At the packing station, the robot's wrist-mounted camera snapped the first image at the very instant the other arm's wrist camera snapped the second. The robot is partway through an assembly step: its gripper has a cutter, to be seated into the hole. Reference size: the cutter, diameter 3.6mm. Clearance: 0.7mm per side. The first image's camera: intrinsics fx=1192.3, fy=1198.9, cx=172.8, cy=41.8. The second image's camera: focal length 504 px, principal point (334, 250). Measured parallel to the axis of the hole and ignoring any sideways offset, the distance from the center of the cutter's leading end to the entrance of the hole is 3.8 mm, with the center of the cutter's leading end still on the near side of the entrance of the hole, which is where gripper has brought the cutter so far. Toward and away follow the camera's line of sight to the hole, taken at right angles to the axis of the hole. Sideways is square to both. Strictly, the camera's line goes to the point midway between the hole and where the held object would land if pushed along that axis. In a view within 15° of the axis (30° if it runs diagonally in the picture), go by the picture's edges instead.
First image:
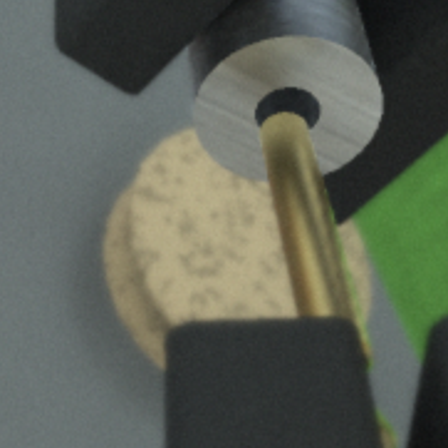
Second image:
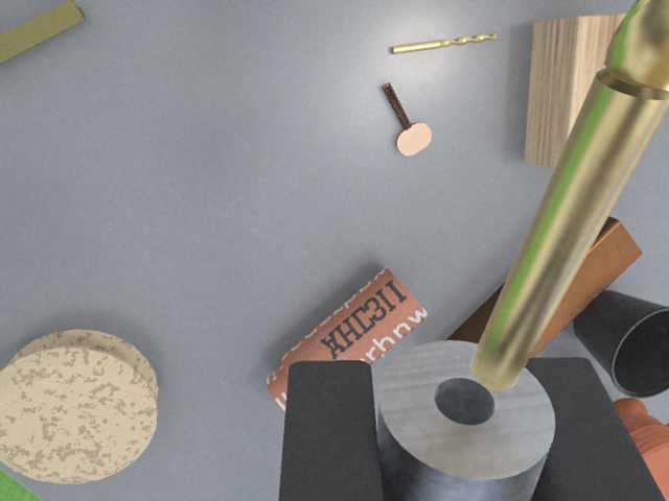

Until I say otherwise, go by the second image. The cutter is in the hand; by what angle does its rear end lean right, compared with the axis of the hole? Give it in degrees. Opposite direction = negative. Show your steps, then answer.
Leading end at (491, 373)
20 mm back along its center line: (600, 152)
If it were straight, that would be at (548, 130)
The difference has a component of 54.7 px right
At about 19.75 px/mm, that's 54.7 / 19.75 = 2.8 mm
Its rear end leans asin(2.8 / 20) = 8° that way, so its leading end points left
Answer: 8
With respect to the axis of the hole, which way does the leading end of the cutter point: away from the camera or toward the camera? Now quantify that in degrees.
Away, 5°
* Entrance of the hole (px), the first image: (287, 113)
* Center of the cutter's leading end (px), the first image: (283, 131)
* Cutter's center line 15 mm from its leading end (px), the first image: (315, 261)
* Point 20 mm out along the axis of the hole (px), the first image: (324, 321)
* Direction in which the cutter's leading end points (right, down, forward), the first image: [-0.05, -0.46, 0.89]
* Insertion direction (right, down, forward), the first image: [-0.04, -0.60, 0.80]
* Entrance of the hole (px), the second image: (464, 400)
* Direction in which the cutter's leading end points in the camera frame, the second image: [-0.08, 0.75, 0.66]
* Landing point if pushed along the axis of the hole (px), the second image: (484, 405)
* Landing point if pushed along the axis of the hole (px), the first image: (277, 98)
